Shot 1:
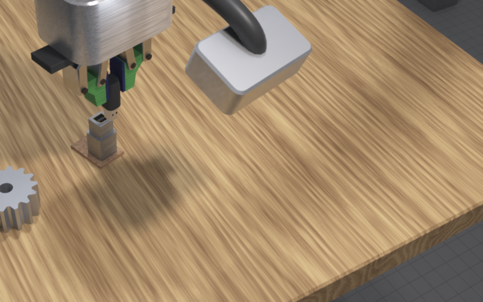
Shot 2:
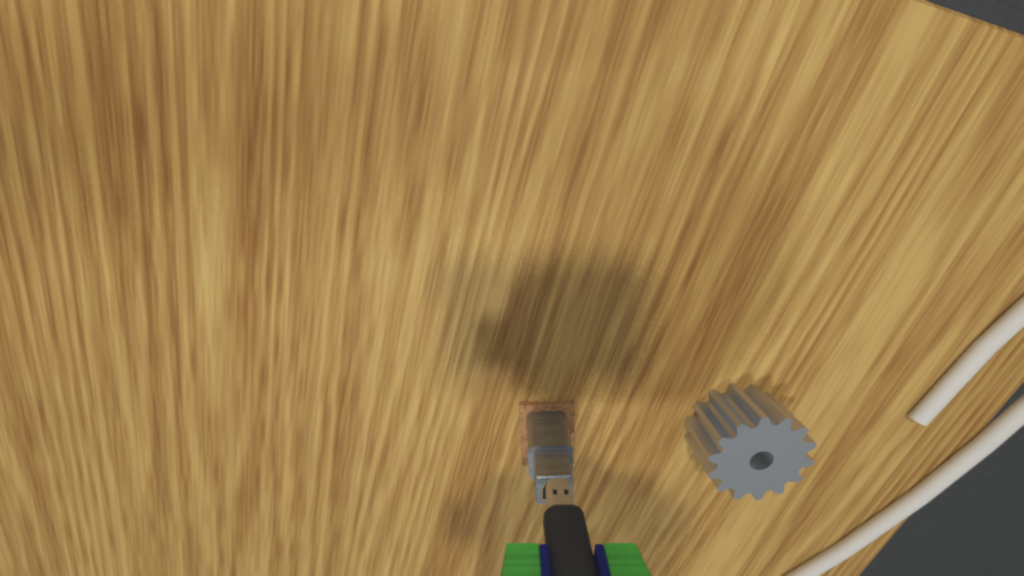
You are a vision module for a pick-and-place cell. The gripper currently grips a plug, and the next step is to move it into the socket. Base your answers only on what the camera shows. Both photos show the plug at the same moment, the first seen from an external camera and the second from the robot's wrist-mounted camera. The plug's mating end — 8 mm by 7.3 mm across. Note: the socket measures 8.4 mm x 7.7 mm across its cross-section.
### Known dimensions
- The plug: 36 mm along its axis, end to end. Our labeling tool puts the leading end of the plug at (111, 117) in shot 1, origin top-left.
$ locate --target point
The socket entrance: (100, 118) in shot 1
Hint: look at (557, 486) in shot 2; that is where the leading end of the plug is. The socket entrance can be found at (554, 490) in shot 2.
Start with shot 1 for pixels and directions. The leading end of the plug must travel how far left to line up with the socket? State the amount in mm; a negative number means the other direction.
8.0

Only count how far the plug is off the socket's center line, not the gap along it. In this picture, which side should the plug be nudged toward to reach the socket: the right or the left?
It should be nudged toward the left.

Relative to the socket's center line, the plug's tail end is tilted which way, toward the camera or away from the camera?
Toward

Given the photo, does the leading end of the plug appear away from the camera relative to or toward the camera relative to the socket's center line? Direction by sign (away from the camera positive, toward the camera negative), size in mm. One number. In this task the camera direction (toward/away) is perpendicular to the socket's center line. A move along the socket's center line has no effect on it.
-9.6

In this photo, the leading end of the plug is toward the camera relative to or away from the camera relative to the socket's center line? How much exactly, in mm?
Toward, 9.6 mm
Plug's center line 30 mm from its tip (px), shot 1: (110, 86)
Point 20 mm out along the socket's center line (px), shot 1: (99, 98)
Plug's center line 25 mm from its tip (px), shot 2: (570, 562)
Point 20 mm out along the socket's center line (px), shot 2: (561, 544)
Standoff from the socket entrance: 9.5 mm
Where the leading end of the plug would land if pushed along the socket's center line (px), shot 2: (554, 464)
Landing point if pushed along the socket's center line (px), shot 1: (112, 126)
